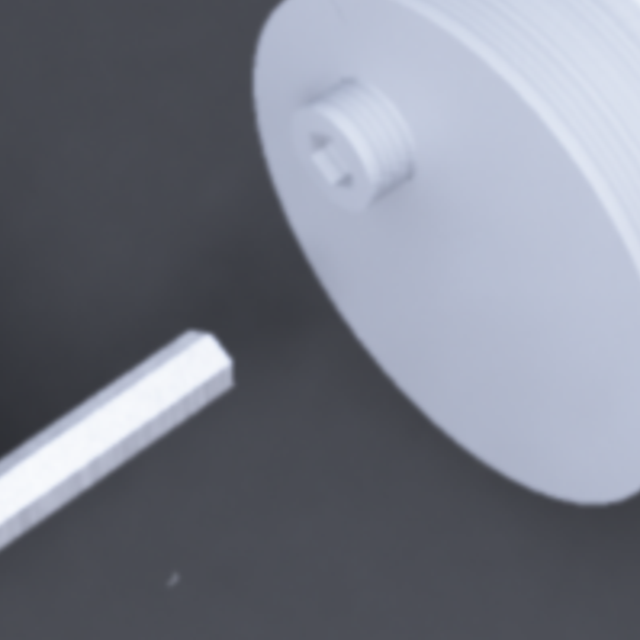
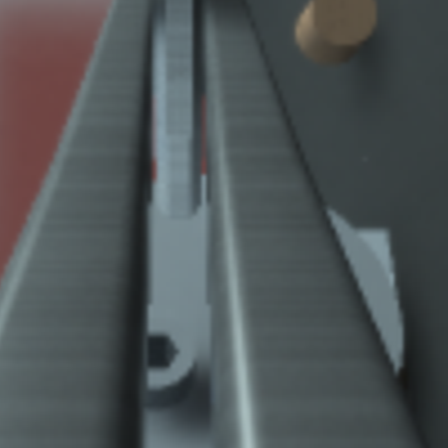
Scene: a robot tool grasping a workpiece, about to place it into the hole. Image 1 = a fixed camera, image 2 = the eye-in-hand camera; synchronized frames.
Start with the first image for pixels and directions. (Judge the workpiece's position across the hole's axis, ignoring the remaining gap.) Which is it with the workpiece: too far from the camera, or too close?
Too close to the camera, 3.6 mm.

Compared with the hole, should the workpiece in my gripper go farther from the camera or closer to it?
It should go farther from the camera.

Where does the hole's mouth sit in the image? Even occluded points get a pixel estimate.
(330, 160)

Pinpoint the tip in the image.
(214, 355)

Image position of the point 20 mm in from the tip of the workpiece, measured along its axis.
(95, 438)

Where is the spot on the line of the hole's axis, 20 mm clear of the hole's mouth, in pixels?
(219, 234)

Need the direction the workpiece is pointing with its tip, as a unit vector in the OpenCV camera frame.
[0.69, -0.52, 0.50]

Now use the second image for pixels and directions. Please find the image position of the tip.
(179, 205)

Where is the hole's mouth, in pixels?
(156, 351)

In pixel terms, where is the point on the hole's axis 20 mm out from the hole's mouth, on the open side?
(154, 294)

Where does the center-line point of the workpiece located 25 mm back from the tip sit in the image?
(179, 117)

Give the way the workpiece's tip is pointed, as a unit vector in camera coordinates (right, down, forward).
[0.00, 0.78, 0.63]

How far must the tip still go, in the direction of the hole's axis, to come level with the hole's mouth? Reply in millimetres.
32.0 mm

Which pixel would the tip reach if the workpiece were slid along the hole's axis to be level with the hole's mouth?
(179, 301)

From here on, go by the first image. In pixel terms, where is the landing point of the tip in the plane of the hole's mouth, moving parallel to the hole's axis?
(394, 231)

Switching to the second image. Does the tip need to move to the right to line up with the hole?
no

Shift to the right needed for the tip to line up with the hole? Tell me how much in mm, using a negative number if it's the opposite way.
-5.1
